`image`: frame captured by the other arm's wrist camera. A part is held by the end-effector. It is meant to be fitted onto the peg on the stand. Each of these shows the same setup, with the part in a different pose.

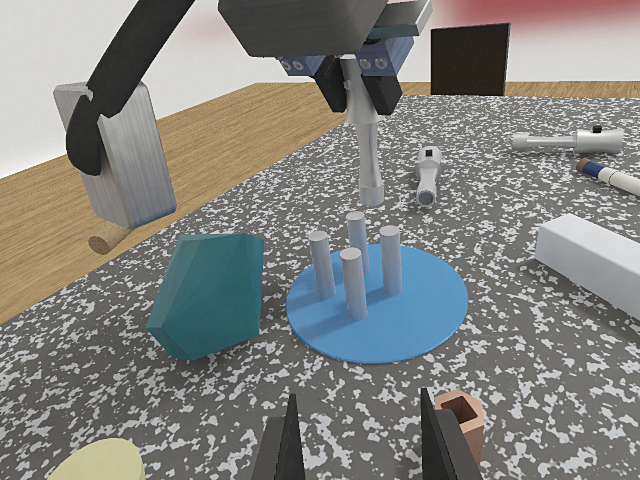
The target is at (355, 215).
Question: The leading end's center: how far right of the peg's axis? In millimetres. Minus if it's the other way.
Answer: 11.0
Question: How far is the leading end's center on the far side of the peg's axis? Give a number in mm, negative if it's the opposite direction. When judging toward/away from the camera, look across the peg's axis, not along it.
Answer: 15.5
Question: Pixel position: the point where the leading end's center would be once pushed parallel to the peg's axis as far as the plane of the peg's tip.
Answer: (372, 201)
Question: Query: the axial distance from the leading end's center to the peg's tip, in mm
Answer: 1.0 mm

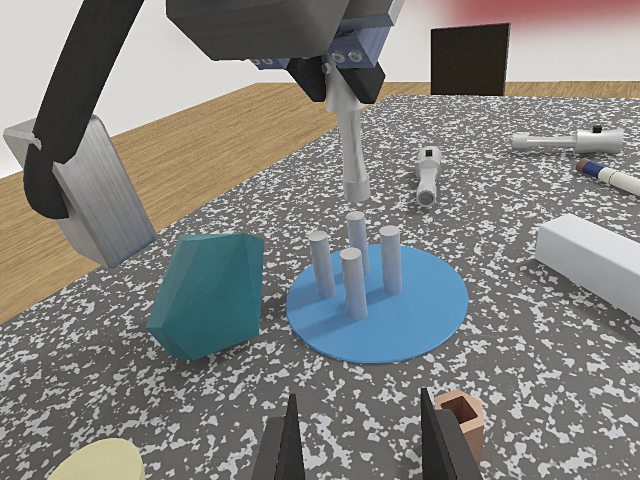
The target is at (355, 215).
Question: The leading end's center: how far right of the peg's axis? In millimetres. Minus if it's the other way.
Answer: 2.4
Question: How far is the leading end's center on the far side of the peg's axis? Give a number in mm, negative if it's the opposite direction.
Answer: -1.5
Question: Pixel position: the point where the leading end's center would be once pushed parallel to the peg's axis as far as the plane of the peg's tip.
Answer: (359, 216)
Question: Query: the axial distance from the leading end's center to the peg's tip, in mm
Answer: 13.0 mm

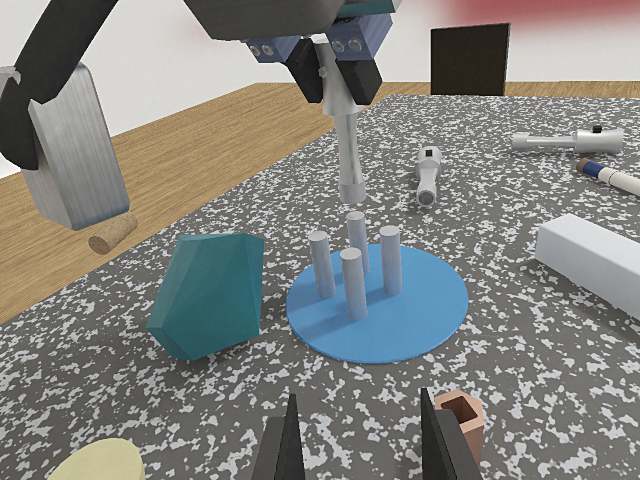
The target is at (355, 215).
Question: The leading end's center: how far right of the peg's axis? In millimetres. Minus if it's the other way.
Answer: 0.0
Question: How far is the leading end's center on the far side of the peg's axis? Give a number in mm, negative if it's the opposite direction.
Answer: 0.0
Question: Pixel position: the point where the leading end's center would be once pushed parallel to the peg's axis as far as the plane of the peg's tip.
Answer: (355, 215)
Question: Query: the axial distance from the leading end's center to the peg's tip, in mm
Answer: 11.4 mm

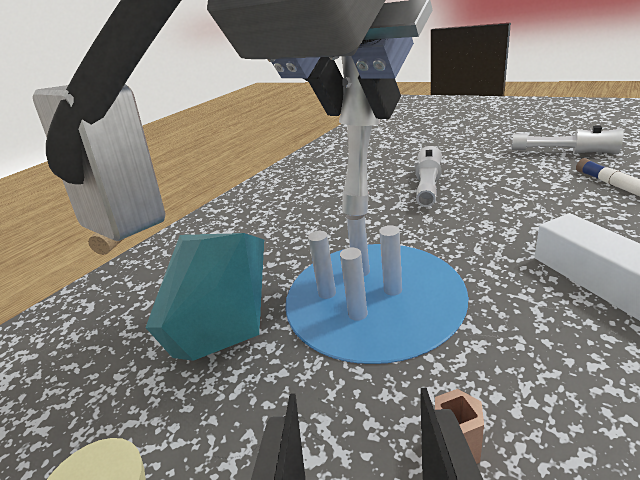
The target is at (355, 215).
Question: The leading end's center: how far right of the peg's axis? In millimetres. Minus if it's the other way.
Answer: 0.0
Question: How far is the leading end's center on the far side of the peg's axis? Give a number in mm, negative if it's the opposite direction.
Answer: 0.0
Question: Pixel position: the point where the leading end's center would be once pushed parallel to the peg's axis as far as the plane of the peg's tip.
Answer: (355, 215)
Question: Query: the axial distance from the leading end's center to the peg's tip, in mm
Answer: 2.9 mm

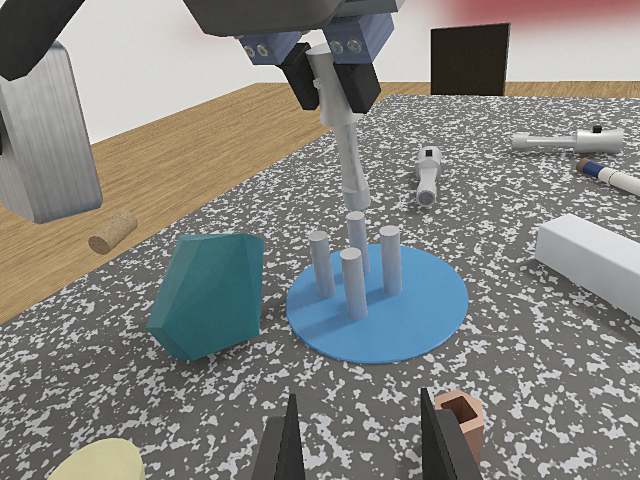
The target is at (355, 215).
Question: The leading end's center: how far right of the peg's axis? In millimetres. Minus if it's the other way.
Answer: 2.2
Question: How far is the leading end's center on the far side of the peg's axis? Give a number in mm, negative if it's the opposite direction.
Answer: -5.7
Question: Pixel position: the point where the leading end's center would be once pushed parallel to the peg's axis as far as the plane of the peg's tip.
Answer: (359, 219)
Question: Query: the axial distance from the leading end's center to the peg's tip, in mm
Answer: 10.4 mm

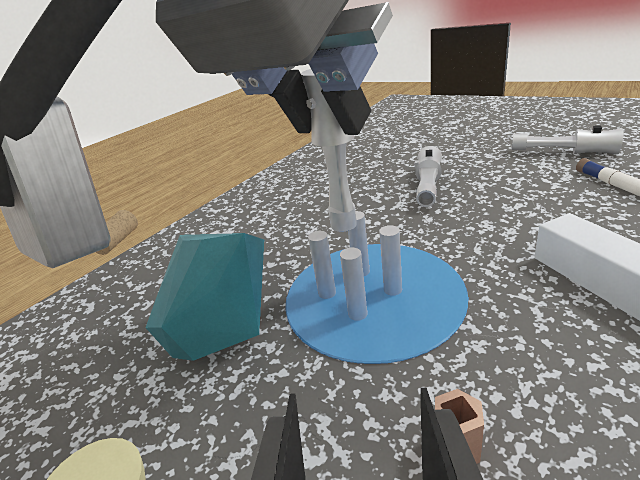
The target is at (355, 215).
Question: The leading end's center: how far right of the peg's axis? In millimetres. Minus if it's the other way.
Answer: -7.3
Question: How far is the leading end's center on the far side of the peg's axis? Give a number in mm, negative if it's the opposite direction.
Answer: -10.1
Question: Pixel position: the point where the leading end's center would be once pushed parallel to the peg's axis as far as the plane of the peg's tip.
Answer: (343, 225)
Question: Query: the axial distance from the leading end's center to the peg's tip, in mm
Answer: 0.2 mm

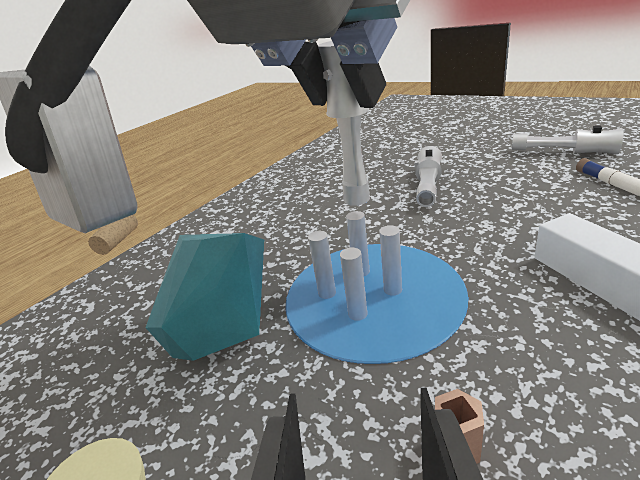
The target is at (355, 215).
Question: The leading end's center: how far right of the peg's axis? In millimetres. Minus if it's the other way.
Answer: 1.9
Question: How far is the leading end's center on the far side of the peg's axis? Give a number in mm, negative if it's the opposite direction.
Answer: 1.2
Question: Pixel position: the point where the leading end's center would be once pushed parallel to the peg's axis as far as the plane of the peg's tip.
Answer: (358, 214)
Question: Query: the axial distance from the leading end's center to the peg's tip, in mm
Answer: 9.6 mm
